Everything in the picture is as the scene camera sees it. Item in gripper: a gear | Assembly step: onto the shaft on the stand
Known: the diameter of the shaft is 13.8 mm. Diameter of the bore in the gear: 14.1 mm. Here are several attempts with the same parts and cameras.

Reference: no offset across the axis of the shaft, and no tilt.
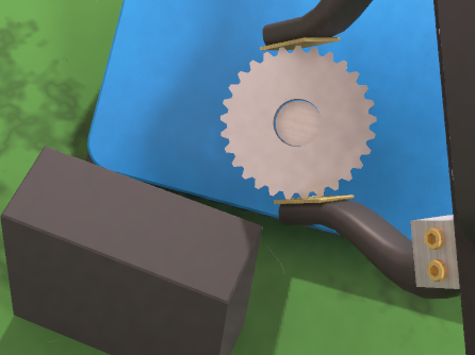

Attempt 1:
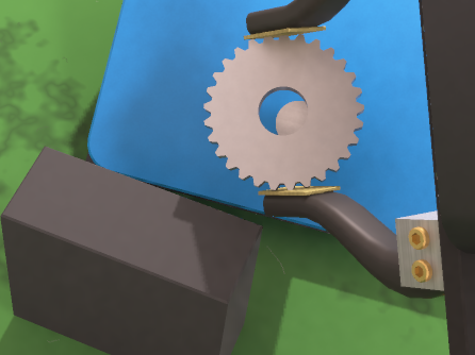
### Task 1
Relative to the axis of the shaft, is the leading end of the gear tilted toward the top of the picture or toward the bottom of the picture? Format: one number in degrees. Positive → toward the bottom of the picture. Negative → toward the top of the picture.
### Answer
+5
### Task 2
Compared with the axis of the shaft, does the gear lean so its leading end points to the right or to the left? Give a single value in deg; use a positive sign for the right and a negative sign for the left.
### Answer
-1
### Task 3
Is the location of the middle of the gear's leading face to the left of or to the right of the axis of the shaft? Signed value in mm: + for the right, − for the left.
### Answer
-3.8
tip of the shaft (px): (298, 123)
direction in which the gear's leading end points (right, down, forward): [0.16, 0.09, 0.98]

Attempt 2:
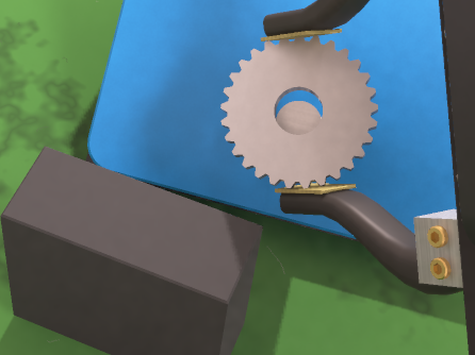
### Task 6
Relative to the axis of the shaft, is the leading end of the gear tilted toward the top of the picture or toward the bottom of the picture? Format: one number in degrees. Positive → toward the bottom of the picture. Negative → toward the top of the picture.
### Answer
+6
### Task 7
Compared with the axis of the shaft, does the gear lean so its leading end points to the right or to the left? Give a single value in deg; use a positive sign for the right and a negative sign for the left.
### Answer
+1
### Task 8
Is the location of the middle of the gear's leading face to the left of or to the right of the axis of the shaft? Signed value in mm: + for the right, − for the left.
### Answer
+0.5
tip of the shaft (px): (298, 123)
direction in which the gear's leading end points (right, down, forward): [0.18, 0.10, 0.98]

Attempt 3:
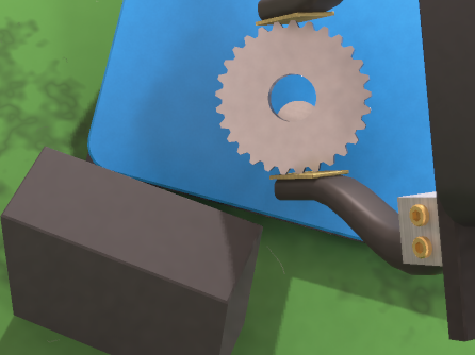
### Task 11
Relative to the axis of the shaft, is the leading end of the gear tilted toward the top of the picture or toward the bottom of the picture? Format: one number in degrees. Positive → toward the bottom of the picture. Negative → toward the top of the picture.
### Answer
-2
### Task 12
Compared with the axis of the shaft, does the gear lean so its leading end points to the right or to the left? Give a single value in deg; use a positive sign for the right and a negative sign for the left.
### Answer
+3
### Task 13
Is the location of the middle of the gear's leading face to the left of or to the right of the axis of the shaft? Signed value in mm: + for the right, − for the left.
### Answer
-1.1
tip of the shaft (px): (298, 123)
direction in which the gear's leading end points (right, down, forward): [0.23, -0.03, 0.97]

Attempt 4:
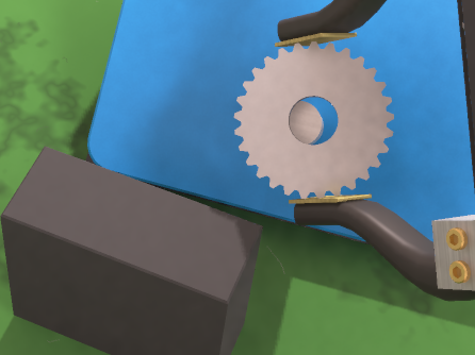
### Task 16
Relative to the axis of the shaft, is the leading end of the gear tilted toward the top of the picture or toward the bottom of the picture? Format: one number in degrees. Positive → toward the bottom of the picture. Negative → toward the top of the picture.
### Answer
0
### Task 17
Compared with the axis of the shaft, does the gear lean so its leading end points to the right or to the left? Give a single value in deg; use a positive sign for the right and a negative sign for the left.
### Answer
0
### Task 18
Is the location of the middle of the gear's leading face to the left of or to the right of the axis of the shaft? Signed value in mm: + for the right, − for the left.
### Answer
+4.7
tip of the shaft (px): (298, 123)
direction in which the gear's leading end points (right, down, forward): [0.18, 0.00, 0.98]

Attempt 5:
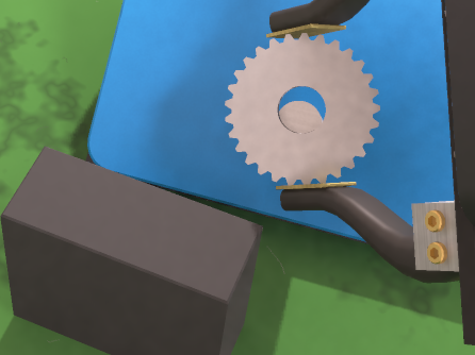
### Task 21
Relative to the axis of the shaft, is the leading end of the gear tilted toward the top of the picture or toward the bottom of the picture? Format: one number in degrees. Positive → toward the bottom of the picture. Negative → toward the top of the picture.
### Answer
-2
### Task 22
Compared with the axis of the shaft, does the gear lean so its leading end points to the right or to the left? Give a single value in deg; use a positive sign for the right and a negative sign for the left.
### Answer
0
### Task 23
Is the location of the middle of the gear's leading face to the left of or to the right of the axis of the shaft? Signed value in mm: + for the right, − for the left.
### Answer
+1.1
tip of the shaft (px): (298, 123)
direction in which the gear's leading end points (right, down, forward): [0.17, -0.03, 0.98]

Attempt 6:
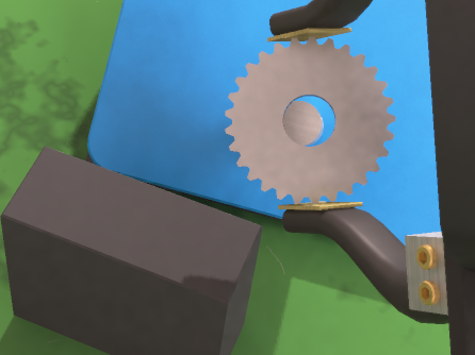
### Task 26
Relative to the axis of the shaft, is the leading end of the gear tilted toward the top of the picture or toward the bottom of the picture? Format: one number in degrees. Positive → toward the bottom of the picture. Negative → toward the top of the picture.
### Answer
+1
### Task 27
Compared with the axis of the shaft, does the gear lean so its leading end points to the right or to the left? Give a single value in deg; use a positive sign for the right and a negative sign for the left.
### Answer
-2
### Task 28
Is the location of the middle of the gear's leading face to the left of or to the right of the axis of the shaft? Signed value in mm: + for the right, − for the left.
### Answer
+3.9
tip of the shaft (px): (298, 123)
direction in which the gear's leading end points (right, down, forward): [0.15, 0.02, 0.99]

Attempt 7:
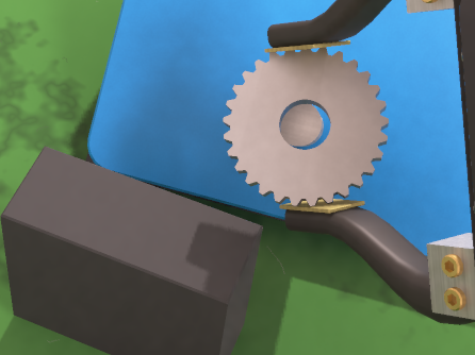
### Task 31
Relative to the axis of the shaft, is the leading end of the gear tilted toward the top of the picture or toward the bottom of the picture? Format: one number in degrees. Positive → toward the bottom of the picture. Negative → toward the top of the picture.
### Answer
+8
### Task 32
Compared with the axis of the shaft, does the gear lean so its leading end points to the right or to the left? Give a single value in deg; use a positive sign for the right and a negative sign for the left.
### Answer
0
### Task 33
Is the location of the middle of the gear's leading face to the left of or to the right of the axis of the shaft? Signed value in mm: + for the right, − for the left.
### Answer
+2.8
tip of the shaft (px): (298, 123)
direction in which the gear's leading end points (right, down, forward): [0.18, 0.13, 0.97]
